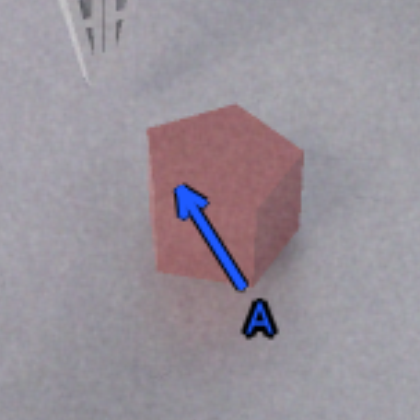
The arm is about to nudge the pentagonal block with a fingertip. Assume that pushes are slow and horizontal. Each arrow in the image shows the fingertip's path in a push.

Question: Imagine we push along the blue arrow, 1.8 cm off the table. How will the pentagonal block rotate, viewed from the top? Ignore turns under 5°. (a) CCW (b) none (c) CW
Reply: c
